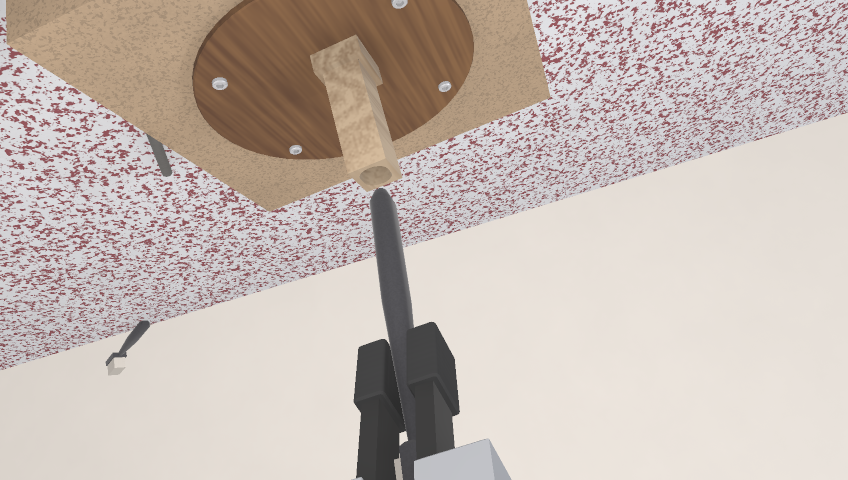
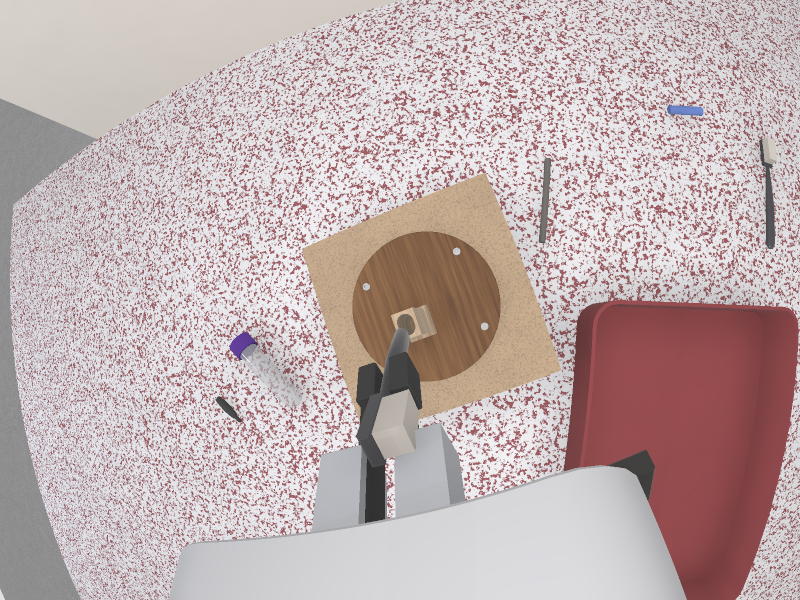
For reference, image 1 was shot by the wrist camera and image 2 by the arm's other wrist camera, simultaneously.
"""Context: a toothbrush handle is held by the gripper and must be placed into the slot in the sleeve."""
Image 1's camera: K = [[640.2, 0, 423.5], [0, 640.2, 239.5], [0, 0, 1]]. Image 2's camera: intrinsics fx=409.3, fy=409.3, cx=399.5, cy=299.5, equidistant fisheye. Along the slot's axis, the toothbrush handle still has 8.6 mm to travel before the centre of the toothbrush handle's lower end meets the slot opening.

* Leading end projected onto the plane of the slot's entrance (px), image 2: (406, 333)
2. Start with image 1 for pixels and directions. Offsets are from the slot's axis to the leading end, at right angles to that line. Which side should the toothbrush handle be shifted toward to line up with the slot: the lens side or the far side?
the far side
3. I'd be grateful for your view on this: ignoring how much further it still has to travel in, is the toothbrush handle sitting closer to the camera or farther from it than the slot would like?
closer
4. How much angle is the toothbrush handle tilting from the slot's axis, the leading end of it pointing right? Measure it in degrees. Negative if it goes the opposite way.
5
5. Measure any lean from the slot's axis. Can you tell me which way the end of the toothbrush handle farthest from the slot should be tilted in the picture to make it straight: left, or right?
Right
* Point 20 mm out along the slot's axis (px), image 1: (392, 236)
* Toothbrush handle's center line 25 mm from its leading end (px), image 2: (398, 352)
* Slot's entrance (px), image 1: (375, 175)
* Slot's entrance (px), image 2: (406, 324)
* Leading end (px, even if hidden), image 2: (403, 334)
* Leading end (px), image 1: (381, 194)
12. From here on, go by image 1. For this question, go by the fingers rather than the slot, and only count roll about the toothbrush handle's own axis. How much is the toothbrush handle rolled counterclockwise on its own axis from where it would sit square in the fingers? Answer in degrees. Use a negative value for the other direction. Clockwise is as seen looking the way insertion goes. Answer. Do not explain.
0
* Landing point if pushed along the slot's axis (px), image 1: (374, 168)
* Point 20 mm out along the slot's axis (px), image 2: (397, 325)
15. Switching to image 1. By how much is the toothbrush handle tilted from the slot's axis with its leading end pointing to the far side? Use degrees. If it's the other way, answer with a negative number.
17
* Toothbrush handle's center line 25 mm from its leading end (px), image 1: (391, 264)
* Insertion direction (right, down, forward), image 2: [0.22, 0.04, 0.98]
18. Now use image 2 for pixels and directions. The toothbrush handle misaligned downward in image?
Yes
